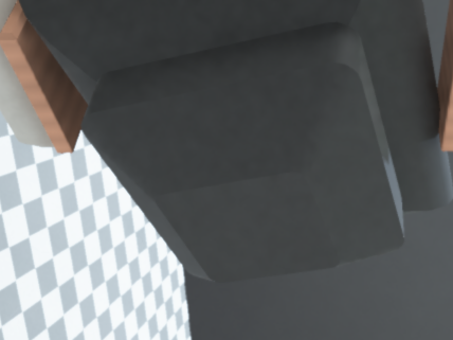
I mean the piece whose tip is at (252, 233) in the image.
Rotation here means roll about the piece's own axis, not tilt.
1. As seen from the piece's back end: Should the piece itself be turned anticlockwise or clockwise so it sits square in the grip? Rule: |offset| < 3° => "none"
Anticlockwise
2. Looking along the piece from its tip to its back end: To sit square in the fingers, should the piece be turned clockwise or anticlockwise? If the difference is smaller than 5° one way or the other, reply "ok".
Clockwise
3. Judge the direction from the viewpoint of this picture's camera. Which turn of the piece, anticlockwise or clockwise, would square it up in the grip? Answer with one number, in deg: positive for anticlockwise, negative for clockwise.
-13.4
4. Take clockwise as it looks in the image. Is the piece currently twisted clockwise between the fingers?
No
